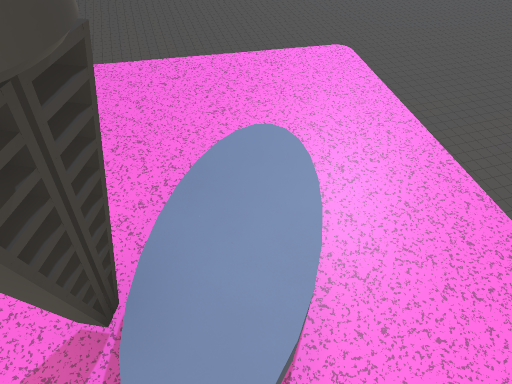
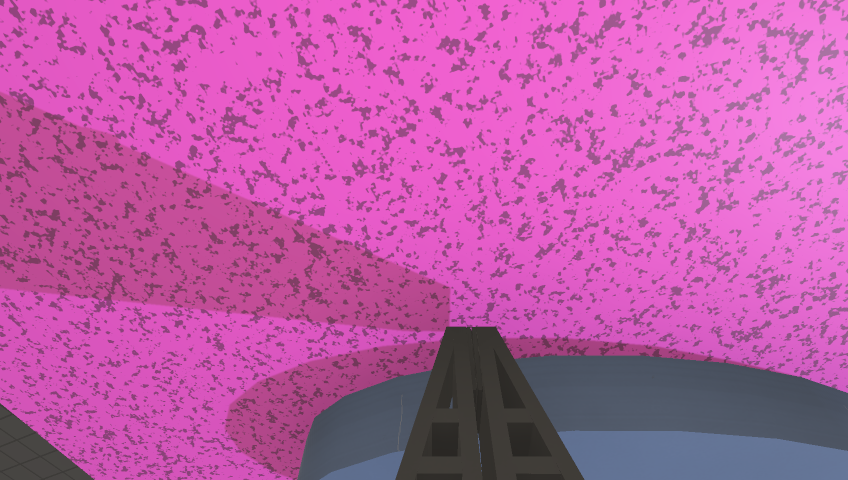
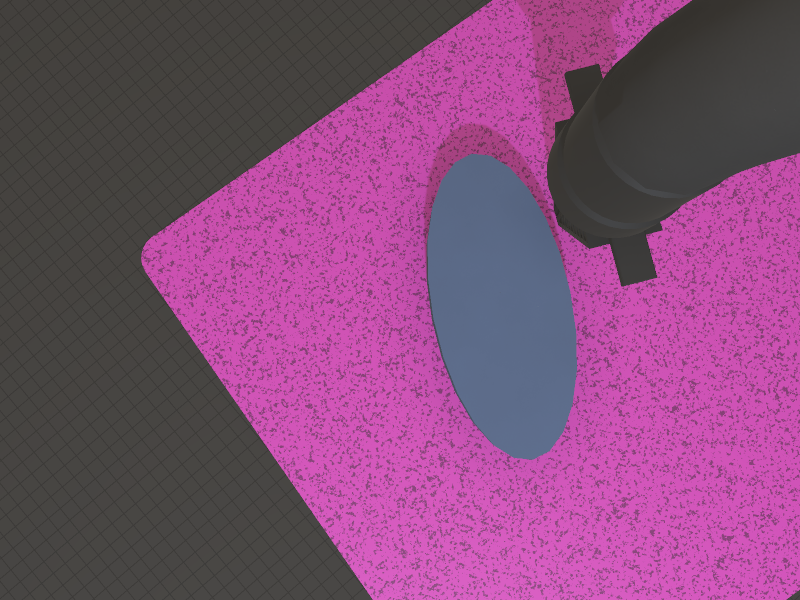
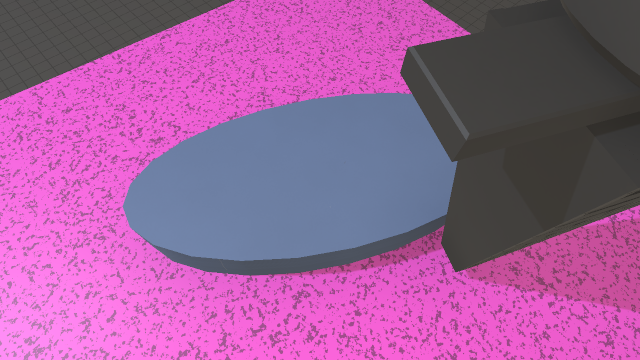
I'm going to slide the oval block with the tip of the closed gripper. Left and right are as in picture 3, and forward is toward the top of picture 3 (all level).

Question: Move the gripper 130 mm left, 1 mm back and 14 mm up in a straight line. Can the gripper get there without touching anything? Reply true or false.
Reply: false
